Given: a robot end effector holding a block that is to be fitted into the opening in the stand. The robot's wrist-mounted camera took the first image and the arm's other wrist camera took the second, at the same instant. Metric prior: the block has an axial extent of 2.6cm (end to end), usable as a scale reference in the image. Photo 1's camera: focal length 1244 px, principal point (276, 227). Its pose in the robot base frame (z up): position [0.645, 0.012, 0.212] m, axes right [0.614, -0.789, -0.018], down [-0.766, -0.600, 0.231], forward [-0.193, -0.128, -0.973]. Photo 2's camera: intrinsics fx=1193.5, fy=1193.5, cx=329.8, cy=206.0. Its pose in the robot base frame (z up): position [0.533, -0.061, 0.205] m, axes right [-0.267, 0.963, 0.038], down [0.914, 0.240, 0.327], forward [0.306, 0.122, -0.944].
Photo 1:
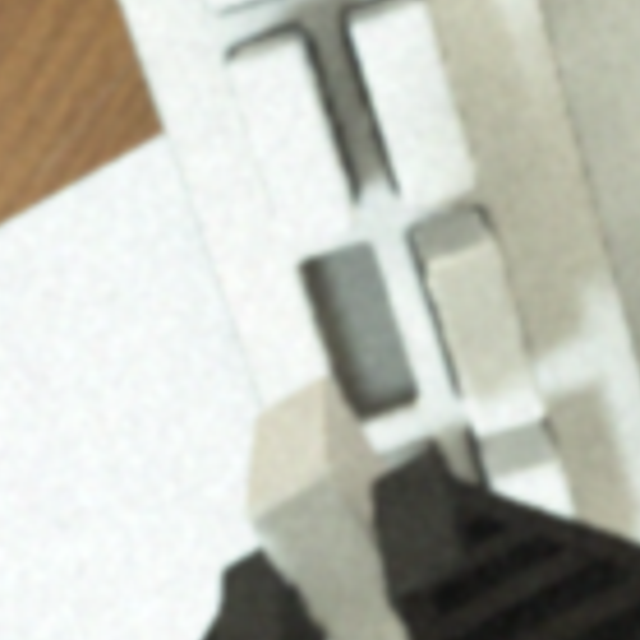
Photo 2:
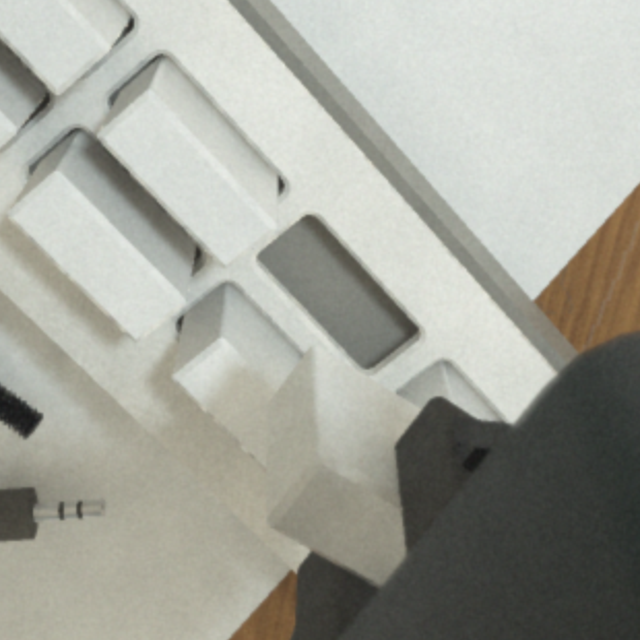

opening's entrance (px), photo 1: (361, 336)
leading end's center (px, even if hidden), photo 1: (348, 481)
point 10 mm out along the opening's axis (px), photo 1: (364, 358)
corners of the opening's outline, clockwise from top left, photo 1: (294, 262), (372, 237), (426, 409), (350, 432)
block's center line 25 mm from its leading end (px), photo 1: (356, 593)
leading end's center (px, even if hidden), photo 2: (378, 426)
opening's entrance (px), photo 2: (339, 299)
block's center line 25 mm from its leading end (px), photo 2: (398, 548)
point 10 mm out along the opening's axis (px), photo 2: (342, 326)
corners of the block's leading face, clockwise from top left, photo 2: (314, 348), (480, 449), (439, 500), (274, 402)
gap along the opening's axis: 46.4 mm
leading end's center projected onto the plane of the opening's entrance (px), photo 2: (356, 278)
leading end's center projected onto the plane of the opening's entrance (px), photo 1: (336, 350)
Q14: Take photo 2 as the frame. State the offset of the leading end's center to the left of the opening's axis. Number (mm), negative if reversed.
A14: -3.0
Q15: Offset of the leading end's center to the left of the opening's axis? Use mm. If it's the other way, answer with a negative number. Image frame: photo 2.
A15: -3.0
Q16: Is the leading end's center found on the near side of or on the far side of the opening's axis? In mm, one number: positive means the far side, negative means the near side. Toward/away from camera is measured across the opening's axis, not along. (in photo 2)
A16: -3.2
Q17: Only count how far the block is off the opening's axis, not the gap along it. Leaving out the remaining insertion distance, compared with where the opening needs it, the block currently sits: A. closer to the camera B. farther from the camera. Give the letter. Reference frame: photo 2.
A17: A
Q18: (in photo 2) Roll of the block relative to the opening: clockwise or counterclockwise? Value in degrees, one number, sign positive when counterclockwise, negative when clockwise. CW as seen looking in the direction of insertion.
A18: +15
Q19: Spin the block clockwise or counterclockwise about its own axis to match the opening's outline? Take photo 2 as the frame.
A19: clockwise
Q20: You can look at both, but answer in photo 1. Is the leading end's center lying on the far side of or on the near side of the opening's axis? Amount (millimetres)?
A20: far side, 1.8 mm
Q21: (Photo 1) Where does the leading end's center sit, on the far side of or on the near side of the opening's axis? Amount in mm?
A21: far side, 1.8 mm
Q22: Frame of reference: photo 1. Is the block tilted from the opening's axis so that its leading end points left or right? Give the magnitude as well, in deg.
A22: 0°
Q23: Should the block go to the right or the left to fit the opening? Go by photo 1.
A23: It should go to the right.
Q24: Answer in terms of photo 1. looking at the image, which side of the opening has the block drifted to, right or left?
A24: left
